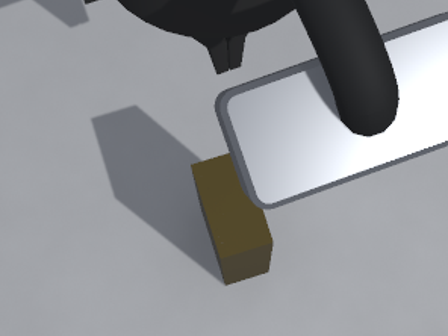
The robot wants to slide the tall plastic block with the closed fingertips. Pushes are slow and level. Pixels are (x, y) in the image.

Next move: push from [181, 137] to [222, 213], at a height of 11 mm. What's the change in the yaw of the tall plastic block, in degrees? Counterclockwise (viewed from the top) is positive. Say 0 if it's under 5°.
0
